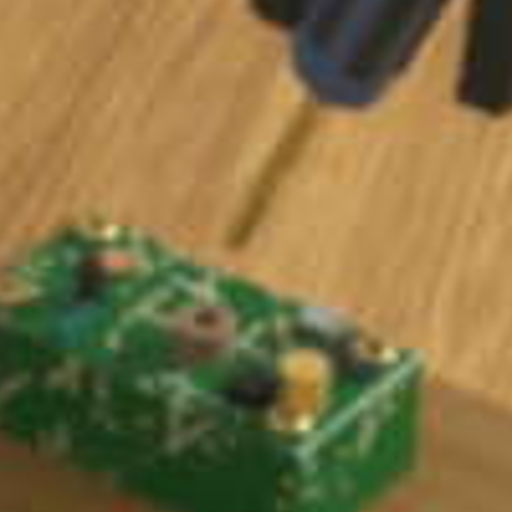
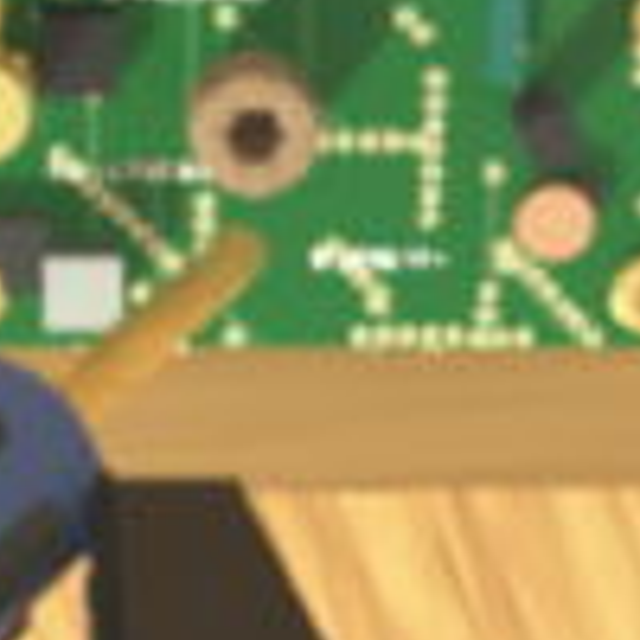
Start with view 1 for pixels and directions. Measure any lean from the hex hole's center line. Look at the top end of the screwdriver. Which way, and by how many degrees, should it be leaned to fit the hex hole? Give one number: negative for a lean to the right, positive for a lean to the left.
+21°

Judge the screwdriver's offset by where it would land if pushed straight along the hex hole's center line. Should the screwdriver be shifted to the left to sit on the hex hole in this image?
Yes

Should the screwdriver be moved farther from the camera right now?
No

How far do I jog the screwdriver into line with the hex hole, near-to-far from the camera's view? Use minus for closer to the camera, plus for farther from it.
-2.8 mm

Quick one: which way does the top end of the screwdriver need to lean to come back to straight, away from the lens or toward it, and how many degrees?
Away from the lens, 16°
